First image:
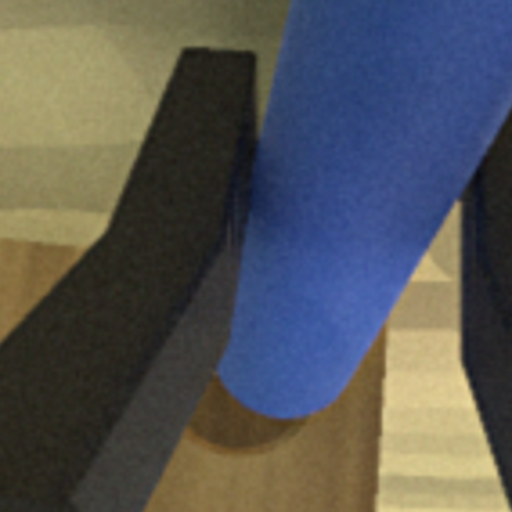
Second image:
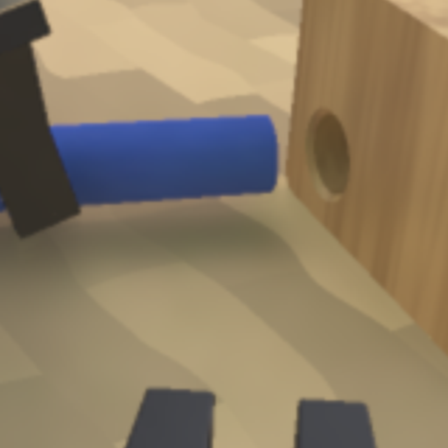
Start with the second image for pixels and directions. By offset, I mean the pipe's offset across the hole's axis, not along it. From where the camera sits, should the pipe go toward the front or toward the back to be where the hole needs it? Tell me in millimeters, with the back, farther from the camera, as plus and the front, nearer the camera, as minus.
-4.9 mm
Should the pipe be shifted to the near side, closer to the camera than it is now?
Yes
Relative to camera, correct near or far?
Near
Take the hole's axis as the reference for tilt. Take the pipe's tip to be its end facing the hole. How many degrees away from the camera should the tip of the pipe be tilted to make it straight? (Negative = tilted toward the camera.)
7°
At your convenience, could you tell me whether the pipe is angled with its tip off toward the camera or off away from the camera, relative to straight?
Toward
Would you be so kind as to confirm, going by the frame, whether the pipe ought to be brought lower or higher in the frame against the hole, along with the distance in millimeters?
Lower, 1.5 mm
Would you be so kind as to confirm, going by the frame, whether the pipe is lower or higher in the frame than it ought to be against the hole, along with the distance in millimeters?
Higher, 1.5 mm
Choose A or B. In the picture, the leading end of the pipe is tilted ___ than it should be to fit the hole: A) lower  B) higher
A
